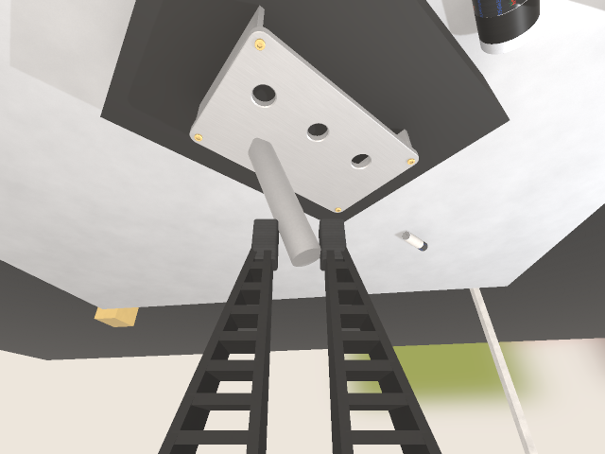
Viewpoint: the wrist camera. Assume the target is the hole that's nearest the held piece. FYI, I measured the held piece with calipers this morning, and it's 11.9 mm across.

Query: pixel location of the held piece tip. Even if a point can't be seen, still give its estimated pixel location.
(256, 141)

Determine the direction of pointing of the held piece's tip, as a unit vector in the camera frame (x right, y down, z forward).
[-0.35, -0.78, 0.52]

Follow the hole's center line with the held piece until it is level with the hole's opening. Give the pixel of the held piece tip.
(260, 96)

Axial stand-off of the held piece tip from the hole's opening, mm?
35.4 mm

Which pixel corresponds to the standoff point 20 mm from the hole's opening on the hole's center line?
(261, 120)

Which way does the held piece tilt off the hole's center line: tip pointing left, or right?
Left

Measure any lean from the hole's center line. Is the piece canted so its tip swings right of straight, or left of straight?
Left

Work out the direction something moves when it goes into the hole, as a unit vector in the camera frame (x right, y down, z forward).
[-0.01, -0.84, 0.54]

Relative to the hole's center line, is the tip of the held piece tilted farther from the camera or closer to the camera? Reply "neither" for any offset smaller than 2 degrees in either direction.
Farther

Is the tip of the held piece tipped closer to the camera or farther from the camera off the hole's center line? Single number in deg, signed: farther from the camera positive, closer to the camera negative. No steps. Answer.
+4

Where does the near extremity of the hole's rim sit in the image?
(264, 85)

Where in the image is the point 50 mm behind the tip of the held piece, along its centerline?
(292, 223)

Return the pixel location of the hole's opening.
(263, 96)

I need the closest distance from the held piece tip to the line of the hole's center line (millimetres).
1.8 mm
